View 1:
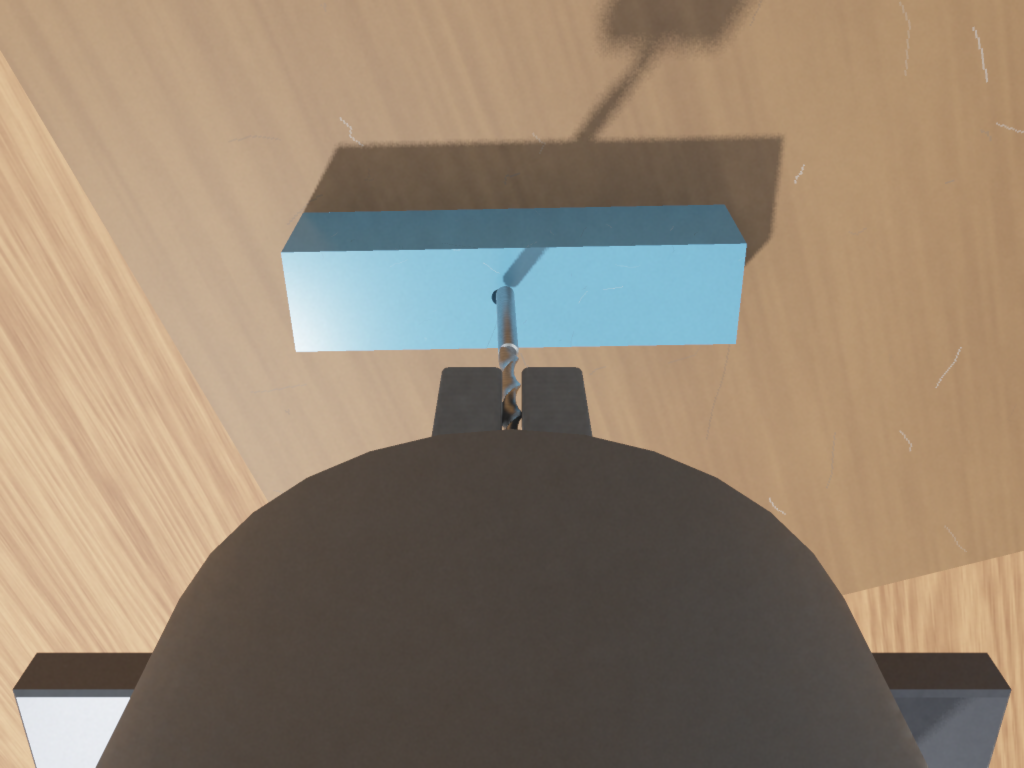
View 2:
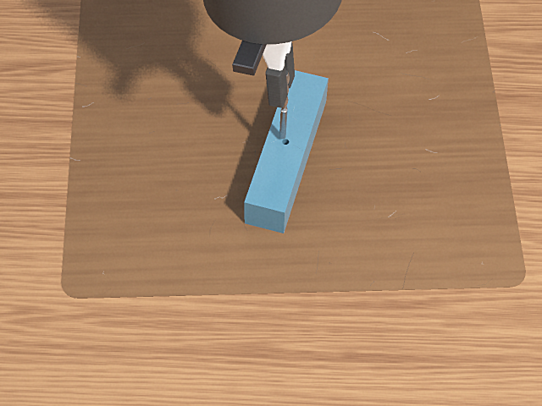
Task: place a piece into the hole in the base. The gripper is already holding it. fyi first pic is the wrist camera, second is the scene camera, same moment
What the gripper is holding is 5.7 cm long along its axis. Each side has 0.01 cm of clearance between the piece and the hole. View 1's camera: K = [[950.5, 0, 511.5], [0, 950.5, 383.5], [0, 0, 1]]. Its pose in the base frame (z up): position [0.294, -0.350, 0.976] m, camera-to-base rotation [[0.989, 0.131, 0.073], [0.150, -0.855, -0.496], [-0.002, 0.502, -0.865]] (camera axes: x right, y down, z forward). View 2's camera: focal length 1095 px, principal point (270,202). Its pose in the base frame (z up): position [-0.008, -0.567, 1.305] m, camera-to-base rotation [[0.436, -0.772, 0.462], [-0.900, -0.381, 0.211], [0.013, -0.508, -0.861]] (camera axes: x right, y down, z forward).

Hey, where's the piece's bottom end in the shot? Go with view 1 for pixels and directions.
(505,293)
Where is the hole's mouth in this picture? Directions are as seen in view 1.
(500,297)
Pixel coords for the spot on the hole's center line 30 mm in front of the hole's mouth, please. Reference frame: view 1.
(498,367)
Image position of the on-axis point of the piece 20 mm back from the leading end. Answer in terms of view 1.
(507,339)
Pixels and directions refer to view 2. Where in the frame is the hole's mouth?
(285,141)
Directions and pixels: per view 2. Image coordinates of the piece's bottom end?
(282,136)
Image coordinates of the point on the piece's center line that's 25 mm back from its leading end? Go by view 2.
(284,109)
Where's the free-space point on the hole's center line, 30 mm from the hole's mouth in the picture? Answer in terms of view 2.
(286,110)
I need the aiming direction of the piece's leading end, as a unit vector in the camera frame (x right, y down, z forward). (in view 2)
[-0.03, 0.53, 0.85]
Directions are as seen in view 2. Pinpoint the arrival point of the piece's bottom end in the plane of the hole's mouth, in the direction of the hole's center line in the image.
(282,139)
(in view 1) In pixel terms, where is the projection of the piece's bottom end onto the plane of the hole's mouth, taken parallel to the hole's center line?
(505,288)
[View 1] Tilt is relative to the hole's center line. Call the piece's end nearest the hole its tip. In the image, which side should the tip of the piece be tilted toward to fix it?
Right
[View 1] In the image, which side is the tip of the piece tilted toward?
Left
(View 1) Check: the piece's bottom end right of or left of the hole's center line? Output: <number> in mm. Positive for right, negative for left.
0.8
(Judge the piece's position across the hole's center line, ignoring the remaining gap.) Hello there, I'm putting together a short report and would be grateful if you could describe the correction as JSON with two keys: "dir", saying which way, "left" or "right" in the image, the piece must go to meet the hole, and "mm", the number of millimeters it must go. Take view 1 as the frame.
{"dir": "left", "mm": 0.8}
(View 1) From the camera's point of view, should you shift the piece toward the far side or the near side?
The far side
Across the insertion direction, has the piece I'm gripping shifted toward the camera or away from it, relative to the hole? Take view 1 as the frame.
It has shifted toward the camera.
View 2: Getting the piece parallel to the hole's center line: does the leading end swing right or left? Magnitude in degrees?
1 degree right
